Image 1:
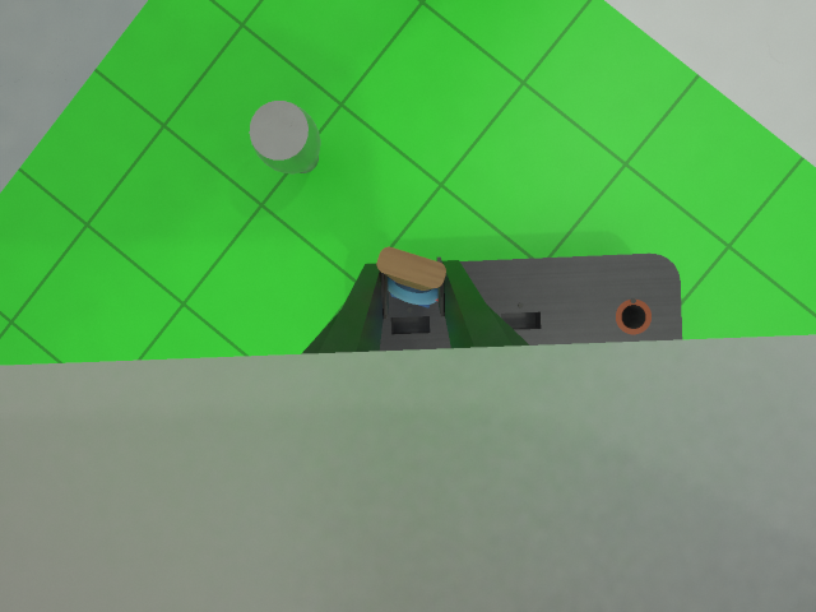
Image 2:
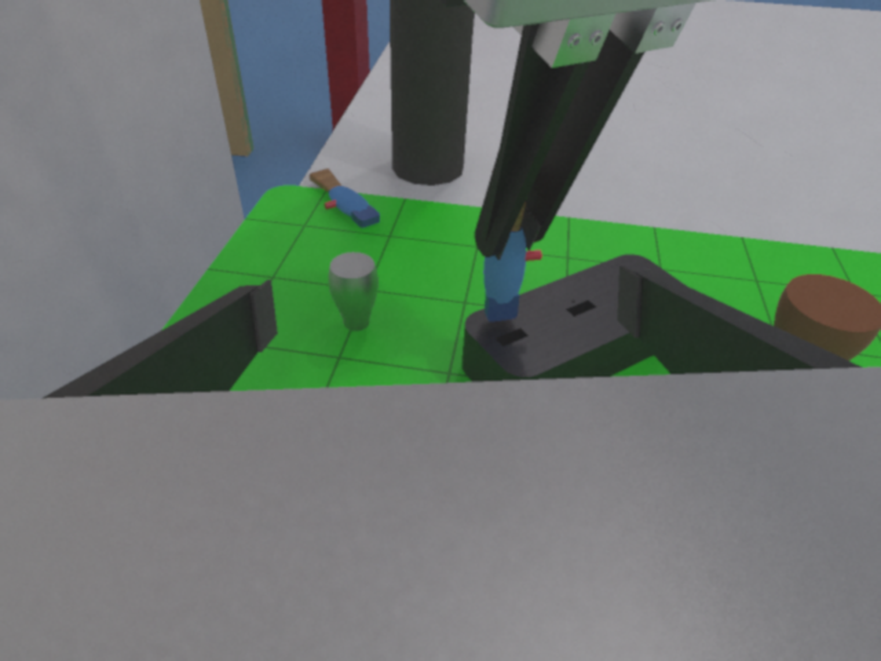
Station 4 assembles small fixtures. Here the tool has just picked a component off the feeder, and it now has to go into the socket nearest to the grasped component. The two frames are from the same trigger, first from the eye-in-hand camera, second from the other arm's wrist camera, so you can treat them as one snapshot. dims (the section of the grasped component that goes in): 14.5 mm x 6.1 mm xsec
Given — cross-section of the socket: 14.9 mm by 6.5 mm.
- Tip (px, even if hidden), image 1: [412, 295]
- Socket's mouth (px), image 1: [410, 325]
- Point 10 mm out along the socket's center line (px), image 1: [409, 326]
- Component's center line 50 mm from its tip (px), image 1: [411, 278]
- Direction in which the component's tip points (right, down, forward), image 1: [0.01, 0.07, 1.00]
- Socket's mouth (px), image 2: [512, 337]
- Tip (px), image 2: [500, 317]
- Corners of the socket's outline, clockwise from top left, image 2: [494, 338], [520, 327], [529, 335], [503, 346]
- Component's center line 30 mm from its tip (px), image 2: [505, 262]
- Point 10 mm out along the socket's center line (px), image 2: [514, 320]
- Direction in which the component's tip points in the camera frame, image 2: [-0.01, 0.80, 0.60]
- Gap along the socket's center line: 3.0 mm
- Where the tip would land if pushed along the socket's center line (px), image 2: [499, 321]
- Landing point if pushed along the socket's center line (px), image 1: [412, 295]
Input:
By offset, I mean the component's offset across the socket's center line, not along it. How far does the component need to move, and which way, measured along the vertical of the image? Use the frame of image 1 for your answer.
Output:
11.6 mm toward the bottom
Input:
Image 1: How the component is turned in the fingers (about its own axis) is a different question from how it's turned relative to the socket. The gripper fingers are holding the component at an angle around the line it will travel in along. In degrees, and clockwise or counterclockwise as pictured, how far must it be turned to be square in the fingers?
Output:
19.8 degrees, counterclockwise
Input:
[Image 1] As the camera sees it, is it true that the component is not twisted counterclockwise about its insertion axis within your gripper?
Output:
Yes
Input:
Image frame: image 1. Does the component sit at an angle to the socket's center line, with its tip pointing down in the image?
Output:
Yes
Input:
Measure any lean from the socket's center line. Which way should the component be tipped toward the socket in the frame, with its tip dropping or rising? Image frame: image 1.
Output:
rising
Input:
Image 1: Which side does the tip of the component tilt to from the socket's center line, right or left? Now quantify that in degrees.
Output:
Left, 1.4°
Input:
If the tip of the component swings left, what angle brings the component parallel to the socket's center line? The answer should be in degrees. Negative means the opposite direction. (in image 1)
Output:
-1.4
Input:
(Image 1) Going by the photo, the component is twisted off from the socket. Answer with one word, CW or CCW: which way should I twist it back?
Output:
CCW
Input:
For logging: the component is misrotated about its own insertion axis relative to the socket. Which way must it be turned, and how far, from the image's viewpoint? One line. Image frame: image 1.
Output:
counterclockwise 19.8 degrees
